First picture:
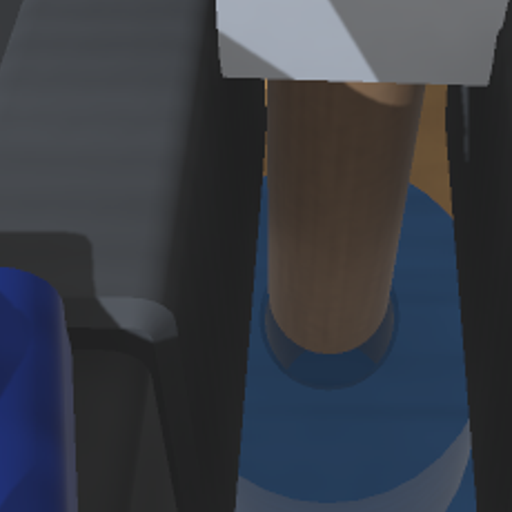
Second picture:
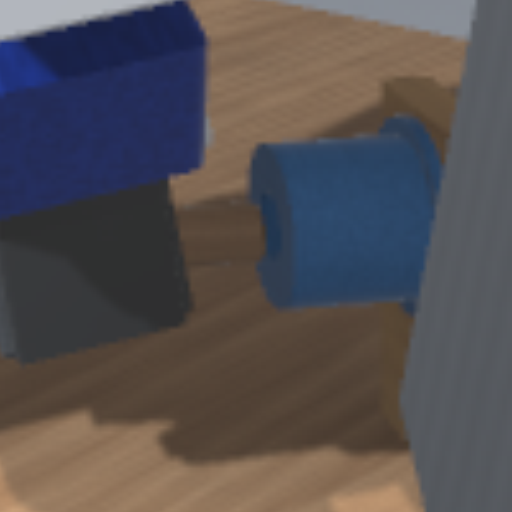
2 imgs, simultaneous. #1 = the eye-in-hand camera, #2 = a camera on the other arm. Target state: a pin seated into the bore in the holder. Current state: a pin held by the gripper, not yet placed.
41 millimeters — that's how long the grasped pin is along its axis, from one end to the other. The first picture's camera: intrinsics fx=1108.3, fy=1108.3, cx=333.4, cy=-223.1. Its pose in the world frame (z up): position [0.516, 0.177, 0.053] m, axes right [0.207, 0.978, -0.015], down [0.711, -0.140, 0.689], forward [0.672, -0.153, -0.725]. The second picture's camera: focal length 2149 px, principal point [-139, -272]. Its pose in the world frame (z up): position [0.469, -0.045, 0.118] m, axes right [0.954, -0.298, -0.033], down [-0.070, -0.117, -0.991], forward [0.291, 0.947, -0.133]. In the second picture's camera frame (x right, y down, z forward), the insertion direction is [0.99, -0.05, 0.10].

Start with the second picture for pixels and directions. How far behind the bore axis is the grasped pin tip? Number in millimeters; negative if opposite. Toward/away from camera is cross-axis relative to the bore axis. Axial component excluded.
0
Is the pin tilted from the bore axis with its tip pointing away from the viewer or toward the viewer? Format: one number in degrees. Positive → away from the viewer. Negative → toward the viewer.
-3
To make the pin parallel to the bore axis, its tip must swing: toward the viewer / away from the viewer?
Away
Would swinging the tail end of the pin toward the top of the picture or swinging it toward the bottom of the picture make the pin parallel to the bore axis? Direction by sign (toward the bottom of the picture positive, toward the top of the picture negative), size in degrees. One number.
1
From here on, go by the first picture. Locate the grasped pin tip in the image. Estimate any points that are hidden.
[328, 294]
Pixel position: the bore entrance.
[329, 314]
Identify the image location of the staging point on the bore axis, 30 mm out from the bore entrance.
[316, 0]
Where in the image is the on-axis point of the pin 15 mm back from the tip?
[339, 162]
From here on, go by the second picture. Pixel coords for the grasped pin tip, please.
[260, 232]
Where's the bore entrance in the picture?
[270, 226]
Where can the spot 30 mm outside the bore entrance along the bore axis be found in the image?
[6, 245]
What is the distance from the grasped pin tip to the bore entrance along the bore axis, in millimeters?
1
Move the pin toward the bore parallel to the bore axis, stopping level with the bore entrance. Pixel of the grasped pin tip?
[270, 231]
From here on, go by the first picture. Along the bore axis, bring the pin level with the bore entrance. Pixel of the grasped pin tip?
[328, 302]
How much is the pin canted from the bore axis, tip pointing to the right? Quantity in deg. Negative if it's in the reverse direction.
-3
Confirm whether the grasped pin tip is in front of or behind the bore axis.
Behind
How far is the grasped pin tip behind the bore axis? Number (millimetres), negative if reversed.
1
